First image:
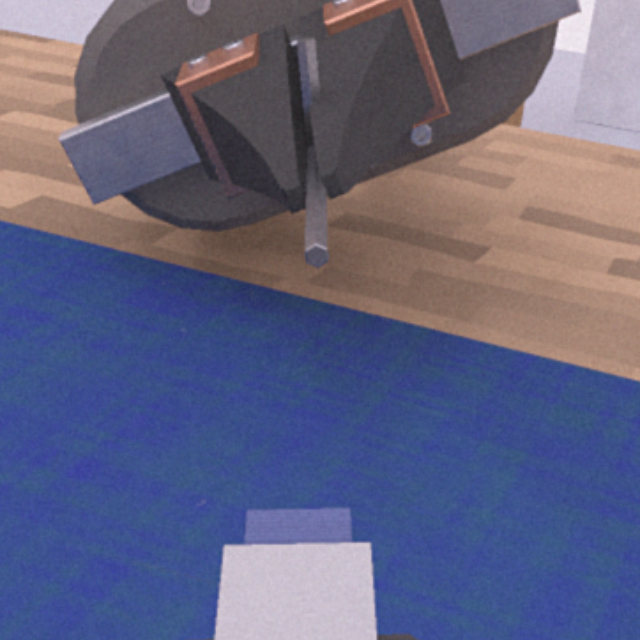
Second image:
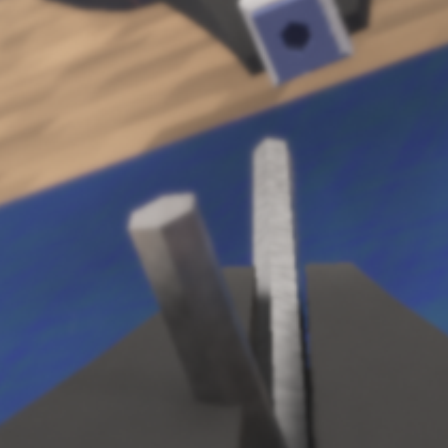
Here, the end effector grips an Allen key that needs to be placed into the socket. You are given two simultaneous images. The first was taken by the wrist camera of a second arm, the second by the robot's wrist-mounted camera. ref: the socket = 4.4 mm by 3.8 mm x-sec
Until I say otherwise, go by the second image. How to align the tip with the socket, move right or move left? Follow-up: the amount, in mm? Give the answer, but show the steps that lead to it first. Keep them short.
Tip at (272, 154), socket at (296, 37)
Gap along the axis ≈ 59.2 mm
Pushed straight in, it lands at (283, 39)
Its miss has a component of 12.5 px left
Scale that way ≈ 7.4 px/mm
Offset = 12.5 / 7.4 = 1.7 mm
Answer: Right, 1.7 mm
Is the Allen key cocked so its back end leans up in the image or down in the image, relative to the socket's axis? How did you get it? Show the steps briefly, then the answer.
Tip at (272, 154)
30 mm back along its center line: (279, 311)
If it were straight, that would be at (261, 269)
The difference has a component of 42.8 px down in the image
At about 14.0 px/mm, that's 42.8 / 14.0 = 3.1 mm
Its back end leans asin(3.1 / 30) = 6° that way, so its tip points up in the image
Answer: Down
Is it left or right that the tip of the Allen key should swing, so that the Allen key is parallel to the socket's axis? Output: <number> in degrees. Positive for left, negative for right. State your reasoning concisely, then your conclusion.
Tip at (272, 154)
30 mm back along its center line: (279, 311)
If it were straight, that would be at (261, 269)
The difference has a component of 17.7 px right
At about 14.59 px/mm, that's 17.7 / 14.59 = 1.2 mm
Its back end leans asin(1.2 / 30) = 2° that way, so its tip points left
Answer: -2
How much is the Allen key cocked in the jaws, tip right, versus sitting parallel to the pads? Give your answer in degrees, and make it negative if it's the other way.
-1
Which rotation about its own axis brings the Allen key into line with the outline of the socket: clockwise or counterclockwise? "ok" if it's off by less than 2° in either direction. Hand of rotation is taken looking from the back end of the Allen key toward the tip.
Counterclockwise
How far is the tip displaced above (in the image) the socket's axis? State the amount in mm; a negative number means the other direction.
-0.3
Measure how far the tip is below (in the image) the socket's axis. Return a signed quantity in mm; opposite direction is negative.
0.3
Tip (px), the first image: (316, 256)
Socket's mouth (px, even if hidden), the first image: (300, 550)
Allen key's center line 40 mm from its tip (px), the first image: (316, 174)
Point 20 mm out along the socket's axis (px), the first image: (302, 424)
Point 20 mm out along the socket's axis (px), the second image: (295, 66)
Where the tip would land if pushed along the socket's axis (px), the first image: (318, 547)
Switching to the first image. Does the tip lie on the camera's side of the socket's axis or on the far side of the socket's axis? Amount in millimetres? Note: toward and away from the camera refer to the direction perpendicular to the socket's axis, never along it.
Camera's side, 0.4 mm
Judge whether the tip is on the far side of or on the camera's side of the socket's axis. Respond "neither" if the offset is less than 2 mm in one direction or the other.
neither
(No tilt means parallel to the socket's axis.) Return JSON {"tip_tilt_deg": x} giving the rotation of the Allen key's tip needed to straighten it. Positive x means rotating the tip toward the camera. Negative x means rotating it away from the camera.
{"tip_tilt_deg": -6}
